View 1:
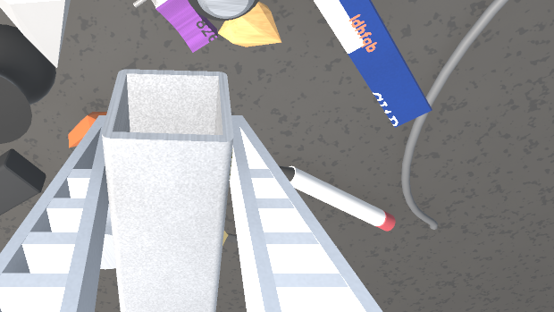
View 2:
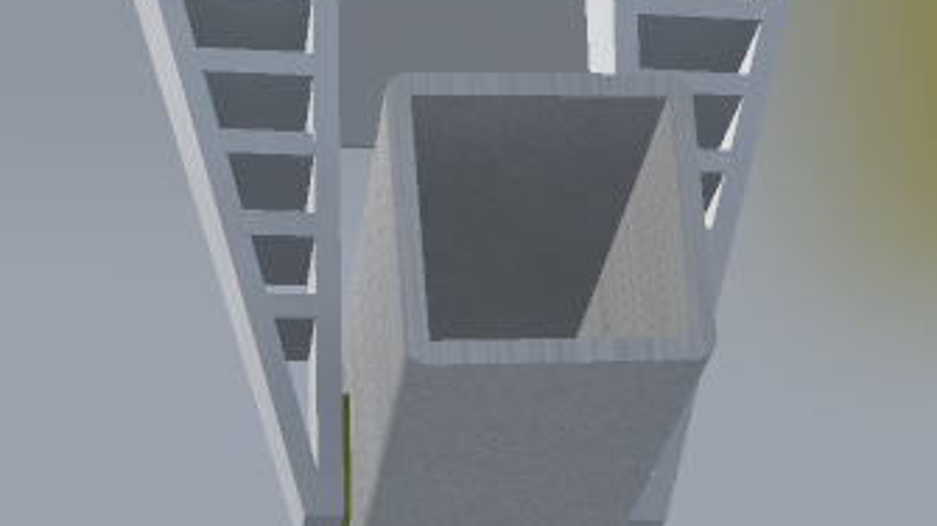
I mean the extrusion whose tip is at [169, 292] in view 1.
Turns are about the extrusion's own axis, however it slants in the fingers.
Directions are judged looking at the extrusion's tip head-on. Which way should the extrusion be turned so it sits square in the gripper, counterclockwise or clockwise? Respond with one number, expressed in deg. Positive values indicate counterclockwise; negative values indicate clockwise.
-3
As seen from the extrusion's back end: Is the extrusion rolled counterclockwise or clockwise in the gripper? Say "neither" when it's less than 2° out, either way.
Clockwise
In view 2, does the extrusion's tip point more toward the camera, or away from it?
Toward
